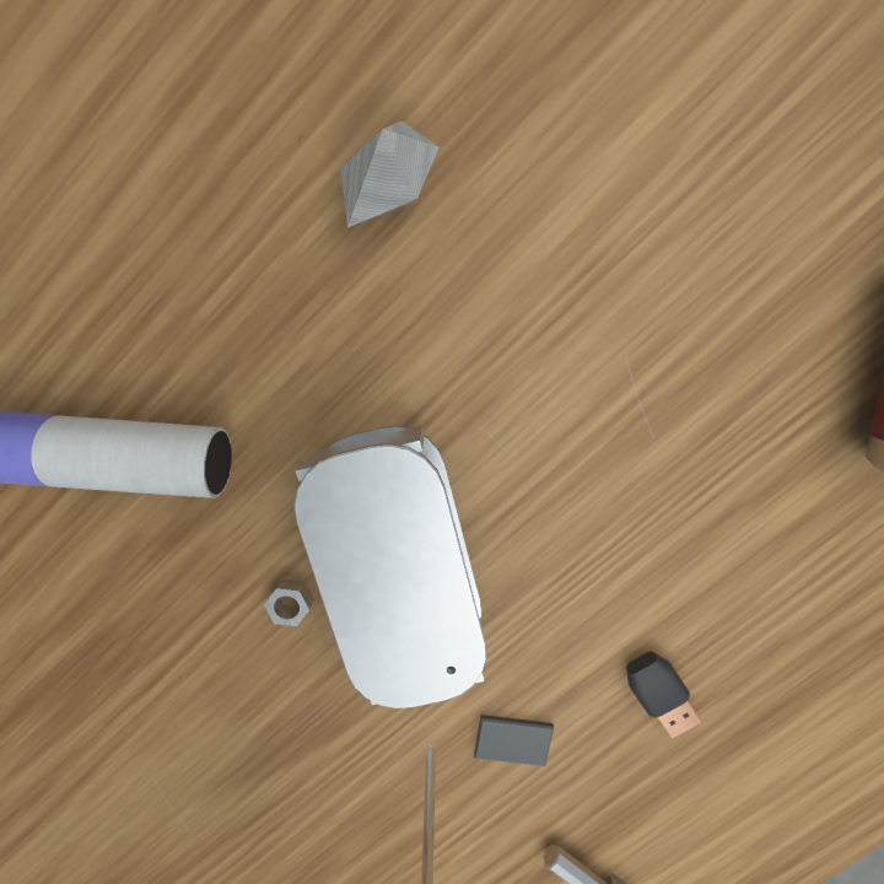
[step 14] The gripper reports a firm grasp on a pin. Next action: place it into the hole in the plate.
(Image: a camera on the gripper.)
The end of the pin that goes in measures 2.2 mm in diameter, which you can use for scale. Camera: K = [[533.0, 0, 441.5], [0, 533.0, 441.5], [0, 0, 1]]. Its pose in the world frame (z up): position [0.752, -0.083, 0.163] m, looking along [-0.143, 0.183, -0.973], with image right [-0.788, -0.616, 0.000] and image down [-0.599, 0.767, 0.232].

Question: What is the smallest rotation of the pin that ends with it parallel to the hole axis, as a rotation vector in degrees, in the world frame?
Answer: [7, 5, 0]
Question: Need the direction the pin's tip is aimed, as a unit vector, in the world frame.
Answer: [0.09, -0.12, -0.99]
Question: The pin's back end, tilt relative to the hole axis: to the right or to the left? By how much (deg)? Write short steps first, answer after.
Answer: Tip at [431, 744]
20 mm back along its center line: [428, 834]
If it were straight, that would be at [429, 823]
The difference has a component of 0.7 px to the left
At about 5.06 px/mm, that's 0.7 / 5.06 = 0.1 mm
Its back end leans asin(0.1 / 20) = 0° that way
Final answer: 0 degrees
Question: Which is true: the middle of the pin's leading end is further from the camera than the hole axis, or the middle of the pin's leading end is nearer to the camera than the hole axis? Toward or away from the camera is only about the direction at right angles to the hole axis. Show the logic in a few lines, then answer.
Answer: Tip at [431, 744], hole at [451, 670]
Gap along the axis ≈ 32.1 mm
Pushed straight in, it lands at [433, 658]
Its miss has a component of 12.2 px nearer to the camera
Scale that way ≈ 2.99 px/mm
Offset = 12.2 / 2.99 = 4.1 mm
Final answer: nearer
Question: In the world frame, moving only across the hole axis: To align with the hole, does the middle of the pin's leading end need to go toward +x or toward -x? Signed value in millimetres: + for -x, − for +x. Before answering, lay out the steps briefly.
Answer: Move to the right ≈ 5.2 mm, along [-0.79, -0.62, 0.00]
Move further from the camera ≈ 4.1 mm, along [-0.62, 0.79, 0.00]
x: 5.2 × -0.79 + 4.1 × -0.62 = -6.6 mm
Final answer: +6.6
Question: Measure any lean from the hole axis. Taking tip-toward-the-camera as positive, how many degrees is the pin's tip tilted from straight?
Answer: 8 degrees
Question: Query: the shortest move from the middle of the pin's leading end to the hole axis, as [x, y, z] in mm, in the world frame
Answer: [-6.6, 0.0, 0.0]
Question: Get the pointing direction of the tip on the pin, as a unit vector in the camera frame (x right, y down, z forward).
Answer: [0.01, -0.37, 0.93]
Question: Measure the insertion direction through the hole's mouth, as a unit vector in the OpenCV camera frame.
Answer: [0.00, -0.23, 0.97]
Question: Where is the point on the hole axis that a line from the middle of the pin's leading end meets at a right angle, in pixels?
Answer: [453, 758]
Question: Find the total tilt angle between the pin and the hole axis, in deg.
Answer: 8 degrees
